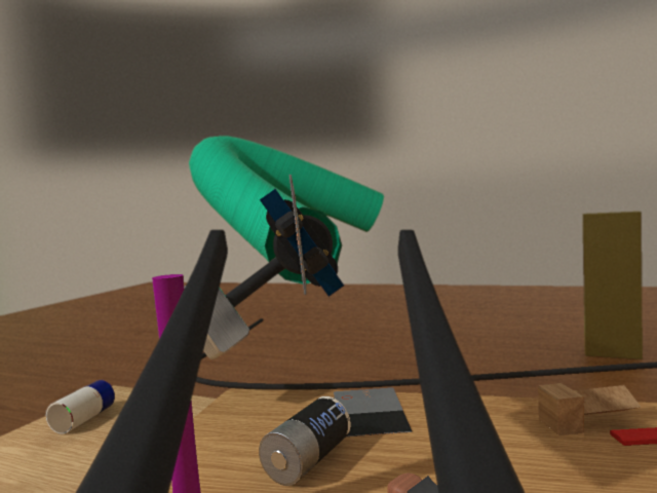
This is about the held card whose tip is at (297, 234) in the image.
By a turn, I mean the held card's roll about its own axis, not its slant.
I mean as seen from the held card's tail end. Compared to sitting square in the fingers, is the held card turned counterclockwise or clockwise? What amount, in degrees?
28 deg counterclockwise
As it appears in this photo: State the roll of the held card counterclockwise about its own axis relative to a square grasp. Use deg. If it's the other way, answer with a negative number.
-28
